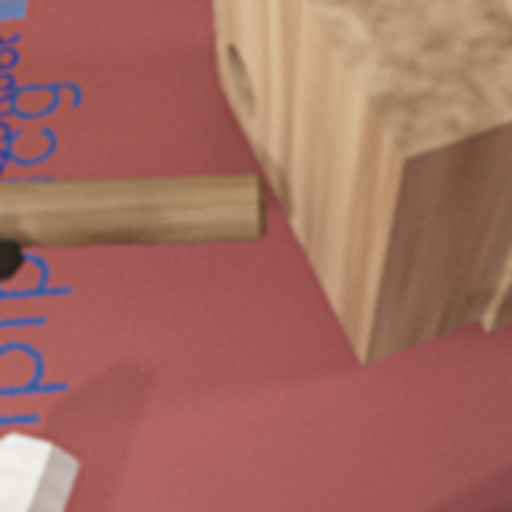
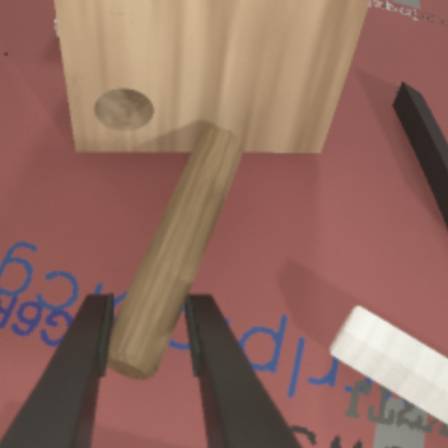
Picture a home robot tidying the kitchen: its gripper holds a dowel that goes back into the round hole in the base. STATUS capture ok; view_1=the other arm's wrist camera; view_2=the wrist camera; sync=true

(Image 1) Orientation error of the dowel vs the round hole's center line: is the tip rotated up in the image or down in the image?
down
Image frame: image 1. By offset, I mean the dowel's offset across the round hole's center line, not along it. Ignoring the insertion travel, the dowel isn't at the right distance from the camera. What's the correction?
Move it farther from the camera.
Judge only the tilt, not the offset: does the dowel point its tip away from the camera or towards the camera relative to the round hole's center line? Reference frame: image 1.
towards
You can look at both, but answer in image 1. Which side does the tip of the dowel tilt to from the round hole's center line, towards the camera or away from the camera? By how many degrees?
towards, 13°
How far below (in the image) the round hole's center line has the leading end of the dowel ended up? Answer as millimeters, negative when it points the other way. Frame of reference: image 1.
24.5
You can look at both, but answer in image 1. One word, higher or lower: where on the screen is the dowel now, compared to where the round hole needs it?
lower
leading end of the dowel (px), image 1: (266, 207)
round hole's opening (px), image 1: (241, 81)
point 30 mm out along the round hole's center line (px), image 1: (96, 128)
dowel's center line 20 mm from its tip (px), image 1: (158, 210)
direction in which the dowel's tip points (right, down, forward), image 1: [1.00, -0.03, -0.03]
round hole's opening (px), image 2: (123, 110)
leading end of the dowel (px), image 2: (222, 141)
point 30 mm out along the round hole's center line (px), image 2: (120, 203)
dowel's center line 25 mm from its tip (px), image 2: (191, 213)
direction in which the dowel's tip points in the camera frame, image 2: [0.37, -0.76, 0.54]
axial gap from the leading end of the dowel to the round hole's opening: 5.6 mm
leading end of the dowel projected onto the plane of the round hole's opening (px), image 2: (220, 125)
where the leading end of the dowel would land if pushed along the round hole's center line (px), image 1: (293, 197)
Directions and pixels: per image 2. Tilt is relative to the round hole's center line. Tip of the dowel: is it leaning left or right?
Right.
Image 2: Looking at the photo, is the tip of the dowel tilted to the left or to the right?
To the right.
